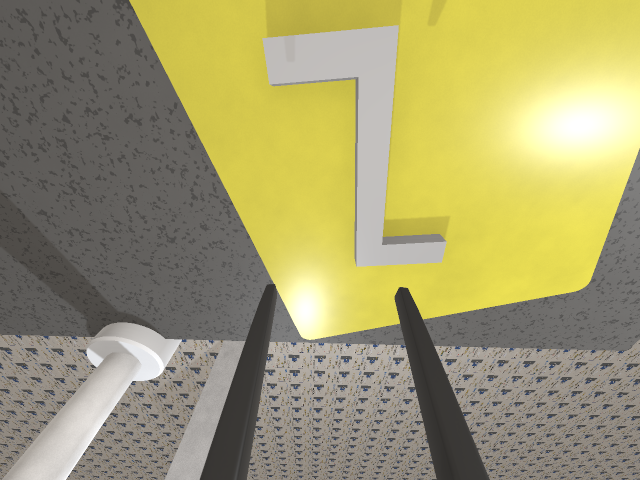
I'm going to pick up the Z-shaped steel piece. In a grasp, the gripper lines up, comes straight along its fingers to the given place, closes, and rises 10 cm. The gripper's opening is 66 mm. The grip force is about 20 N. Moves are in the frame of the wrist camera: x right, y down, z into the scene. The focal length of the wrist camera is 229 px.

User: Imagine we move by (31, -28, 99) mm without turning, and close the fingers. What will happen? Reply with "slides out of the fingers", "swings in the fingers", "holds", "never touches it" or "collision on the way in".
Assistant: collision on the way in

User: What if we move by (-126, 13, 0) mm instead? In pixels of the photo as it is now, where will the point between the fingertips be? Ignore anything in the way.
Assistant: (107, 315)

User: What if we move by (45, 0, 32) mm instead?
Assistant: (399, 280)
